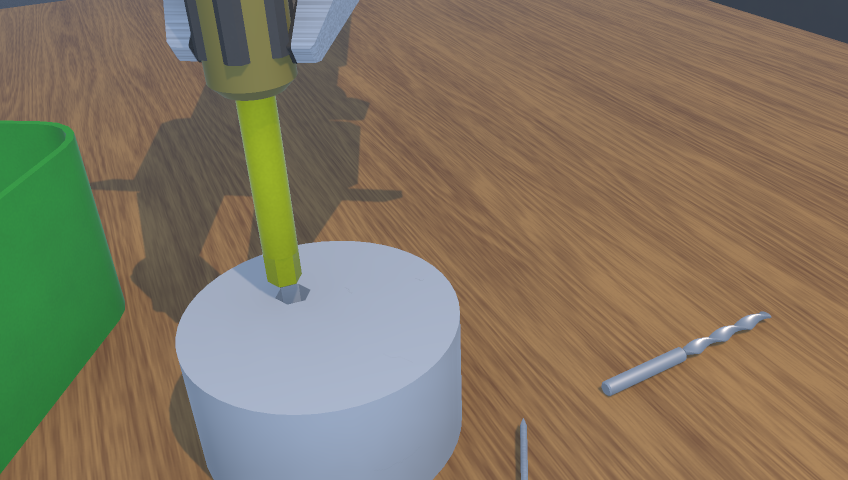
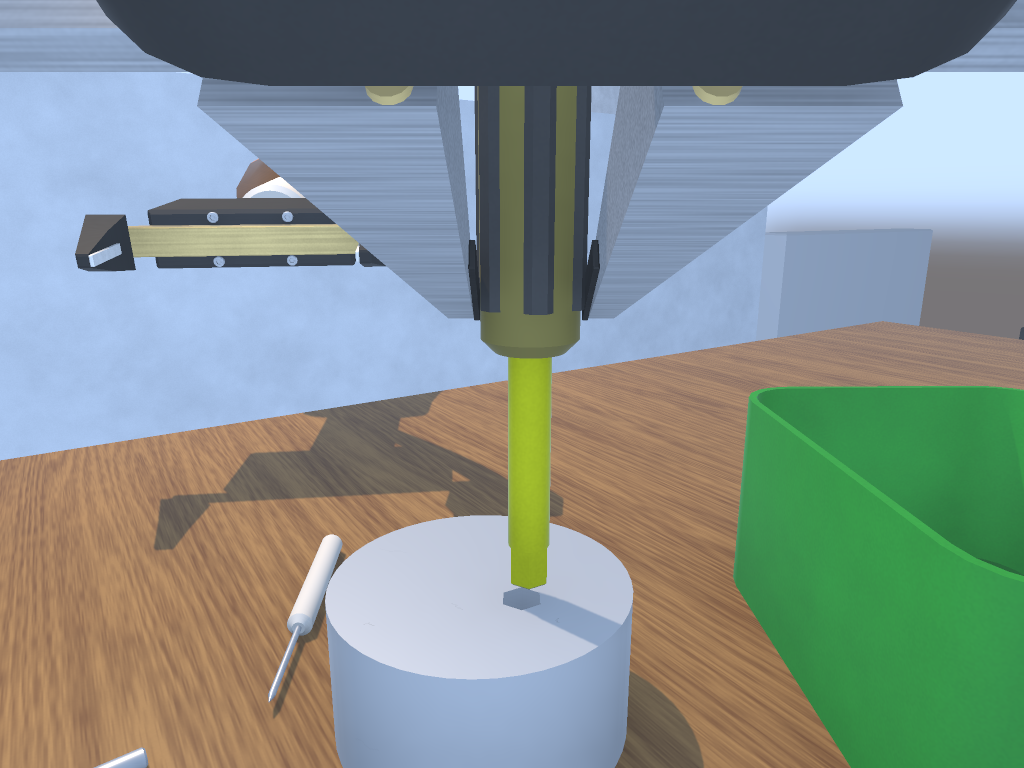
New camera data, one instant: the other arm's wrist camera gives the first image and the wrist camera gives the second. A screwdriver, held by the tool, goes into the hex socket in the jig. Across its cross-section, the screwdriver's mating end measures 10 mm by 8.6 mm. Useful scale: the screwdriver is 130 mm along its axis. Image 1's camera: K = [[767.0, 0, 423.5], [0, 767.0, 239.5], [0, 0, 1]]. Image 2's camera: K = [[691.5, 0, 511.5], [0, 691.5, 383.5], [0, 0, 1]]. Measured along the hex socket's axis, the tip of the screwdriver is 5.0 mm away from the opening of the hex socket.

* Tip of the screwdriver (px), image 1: x=285, y=279
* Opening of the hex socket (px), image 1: x=293, y=293
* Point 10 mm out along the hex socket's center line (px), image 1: x=288, y=265
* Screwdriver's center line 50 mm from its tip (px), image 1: x=258, y=116
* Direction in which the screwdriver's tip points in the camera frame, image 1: [0.04, 0.85, 0.52]
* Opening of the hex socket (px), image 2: x=521, y=598
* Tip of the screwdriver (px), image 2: x=528, y=580
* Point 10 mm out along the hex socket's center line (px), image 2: x=521, y=561
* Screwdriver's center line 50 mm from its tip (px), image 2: x=529, y=382
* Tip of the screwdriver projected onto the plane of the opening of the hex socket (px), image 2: x=528, y=598
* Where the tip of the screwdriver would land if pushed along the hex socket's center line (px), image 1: x=287, y=293

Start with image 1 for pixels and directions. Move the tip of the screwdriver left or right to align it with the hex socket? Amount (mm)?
Right, 1.5 mm
